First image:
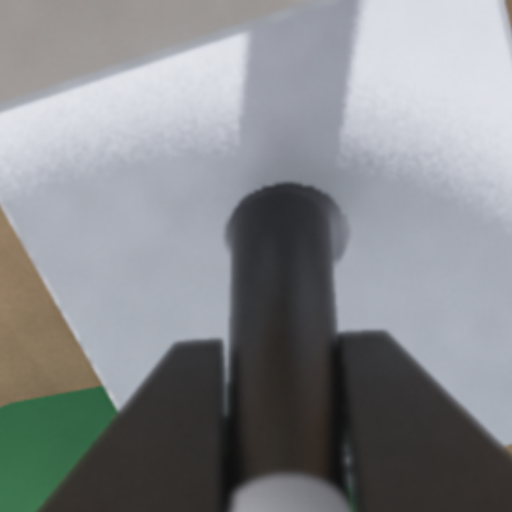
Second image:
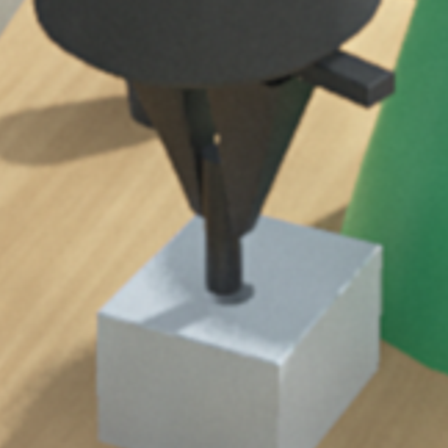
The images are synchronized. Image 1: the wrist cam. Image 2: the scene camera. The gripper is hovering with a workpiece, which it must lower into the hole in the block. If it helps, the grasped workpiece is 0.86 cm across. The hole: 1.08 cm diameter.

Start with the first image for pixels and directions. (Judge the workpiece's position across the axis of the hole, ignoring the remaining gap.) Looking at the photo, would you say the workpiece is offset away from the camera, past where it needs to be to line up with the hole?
No
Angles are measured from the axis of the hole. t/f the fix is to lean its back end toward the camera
false
